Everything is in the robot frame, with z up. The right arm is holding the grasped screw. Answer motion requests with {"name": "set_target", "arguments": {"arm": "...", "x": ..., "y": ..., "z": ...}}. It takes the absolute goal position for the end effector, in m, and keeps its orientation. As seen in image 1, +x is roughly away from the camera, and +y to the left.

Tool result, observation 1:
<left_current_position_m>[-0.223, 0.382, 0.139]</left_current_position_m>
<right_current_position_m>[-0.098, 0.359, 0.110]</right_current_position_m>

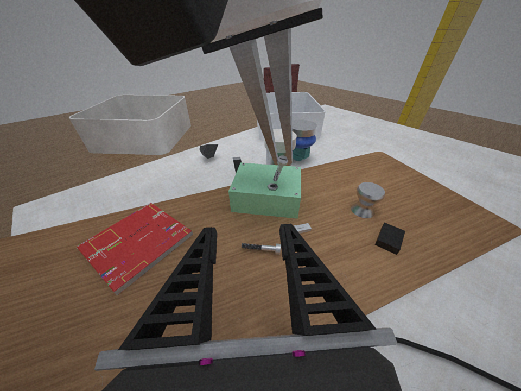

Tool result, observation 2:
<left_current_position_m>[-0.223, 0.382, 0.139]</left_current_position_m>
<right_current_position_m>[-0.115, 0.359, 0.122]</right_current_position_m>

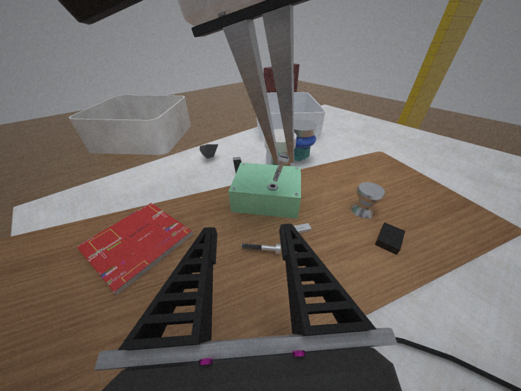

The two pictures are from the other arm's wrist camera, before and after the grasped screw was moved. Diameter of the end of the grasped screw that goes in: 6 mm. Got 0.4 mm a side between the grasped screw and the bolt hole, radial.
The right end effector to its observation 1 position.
{"name": "set_target", "arguments": {"arm": "right", "x": -0.098, "y": 0.359, "z": 0.110}}

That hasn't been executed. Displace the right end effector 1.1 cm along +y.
{"name": "set_target", "arguments": {"arm": "right", "x": -0.115, "y": 0.370, "z": 0.122}}
